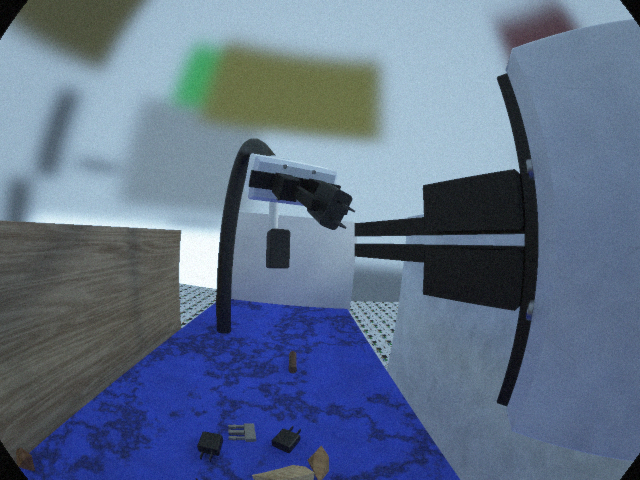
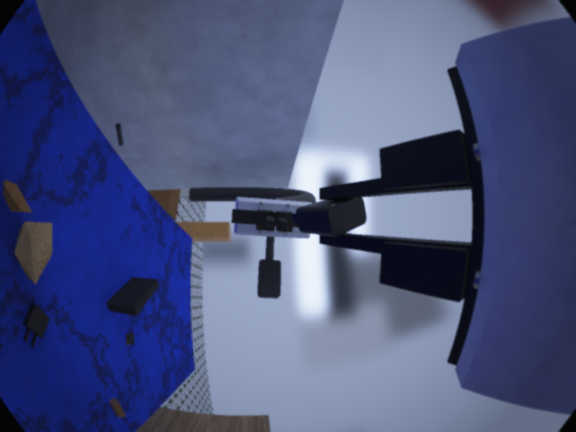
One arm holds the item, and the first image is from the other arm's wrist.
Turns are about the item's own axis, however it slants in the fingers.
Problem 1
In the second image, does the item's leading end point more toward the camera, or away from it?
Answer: Away
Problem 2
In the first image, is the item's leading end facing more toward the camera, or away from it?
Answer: Toward
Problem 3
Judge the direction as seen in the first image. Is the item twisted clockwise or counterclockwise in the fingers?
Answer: Clockwise
